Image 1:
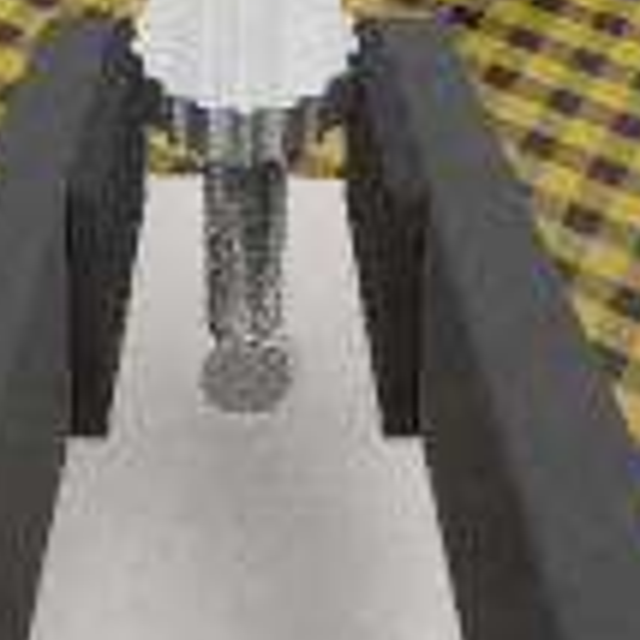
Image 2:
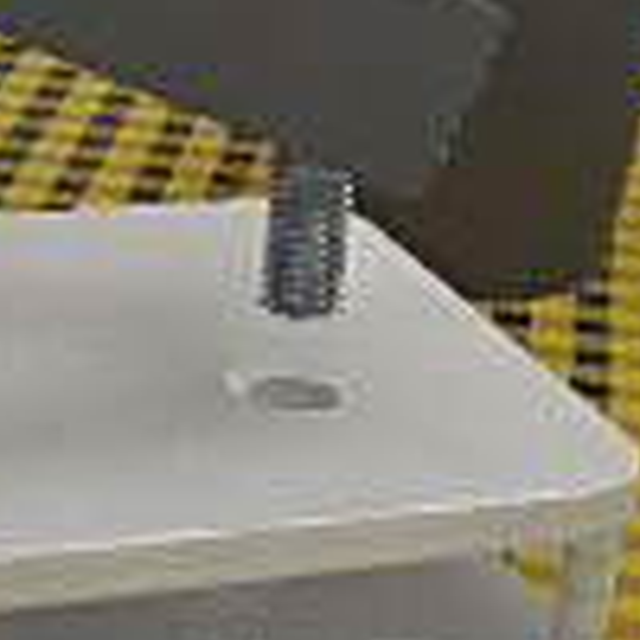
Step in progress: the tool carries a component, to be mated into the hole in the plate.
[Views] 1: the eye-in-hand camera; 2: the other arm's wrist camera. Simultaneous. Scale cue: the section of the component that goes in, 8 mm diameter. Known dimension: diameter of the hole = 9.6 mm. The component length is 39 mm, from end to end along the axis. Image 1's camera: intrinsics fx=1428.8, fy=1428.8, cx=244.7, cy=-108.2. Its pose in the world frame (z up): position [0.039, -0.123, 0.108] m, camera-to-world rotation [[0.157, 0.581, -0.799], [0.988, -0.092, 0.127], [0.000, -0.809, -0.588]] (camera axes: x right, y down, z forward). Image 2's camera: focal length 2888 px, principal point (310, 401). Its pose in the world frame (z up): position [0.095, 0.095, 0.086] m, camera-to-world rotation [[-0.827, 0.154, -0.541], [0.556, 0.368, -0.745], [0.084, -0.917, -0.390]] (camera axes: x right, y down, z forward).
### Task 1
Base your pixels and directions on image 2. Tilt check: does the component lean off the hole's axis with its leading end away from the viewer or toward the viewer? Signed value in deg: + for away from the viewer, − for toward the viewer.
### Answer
0.0

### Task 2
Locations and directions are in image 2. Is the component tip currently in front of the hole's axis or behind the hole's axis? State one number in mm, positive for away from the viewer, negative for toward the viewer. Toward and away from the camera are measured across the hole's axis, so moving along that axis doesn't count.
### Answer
0
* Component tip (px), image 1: (244, 321)
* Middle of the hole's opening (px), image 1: (244, 367)
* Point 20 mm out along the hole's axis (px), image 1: (244, 238)
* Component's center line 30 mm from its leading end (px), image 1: (244, 106)
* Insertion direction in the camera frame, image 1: [0.00, 0.81, 0.59]
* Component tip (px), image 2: (299, 309)
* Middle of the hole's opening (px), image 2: (292, 383)
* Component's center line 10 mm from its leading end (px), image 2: (308, 207)
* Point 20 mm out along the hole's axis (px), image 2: (310, 182)
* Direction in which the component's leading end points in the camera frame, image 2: [-0.08, 0.92, 0.39]
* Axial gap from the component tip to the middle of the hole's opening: 8 mm
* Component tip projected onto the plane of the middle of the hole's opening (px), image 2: (292, 383)
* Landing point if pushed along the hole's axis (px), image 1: (244, 367)
